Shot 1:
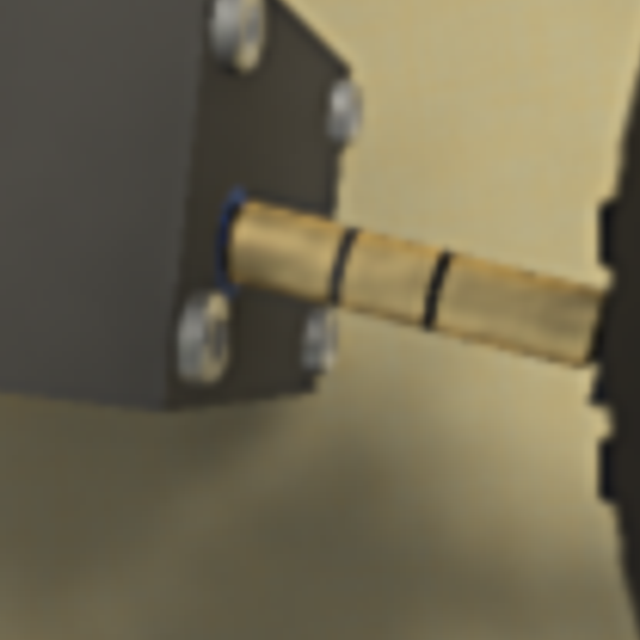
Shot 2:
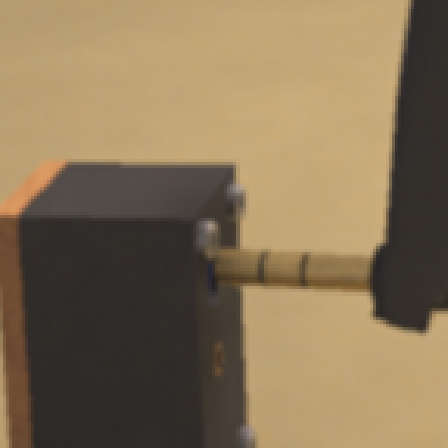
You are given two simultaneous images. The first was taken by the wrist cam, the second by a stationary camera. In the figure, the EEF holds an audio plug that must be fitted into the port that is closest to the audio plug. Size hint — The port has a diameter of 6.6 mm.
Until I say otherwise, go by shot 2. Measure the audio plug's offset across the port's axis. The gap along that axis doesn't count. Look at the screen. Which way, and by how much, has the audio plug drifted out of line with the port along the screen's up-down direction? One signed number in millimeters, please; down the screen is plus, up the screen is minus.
-2.3 mm

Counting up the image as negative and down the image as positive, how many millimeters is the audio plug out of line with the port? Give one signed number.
-2.3 mm

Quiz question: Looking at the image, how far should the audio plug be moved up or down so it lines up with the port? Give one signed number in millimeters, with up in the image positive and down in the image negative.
-2.3 mm

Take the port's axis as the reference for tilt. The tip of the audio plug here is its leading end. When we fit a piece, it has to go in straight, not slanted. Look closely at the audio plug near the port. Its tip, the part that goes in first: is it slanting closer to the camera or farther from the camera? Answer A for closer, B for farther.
B

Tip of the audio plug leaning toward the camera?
No

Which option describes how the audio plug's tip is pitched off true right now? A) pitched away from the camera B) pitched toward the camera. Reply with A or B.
A

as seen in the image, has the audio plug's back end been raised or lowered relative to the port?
it's been lowered.

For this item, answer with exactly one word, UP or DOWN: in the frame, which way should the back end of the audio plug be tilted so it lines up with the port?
UP

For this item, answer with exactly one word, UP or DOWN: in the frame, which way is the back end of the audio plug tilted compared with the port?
DOWN
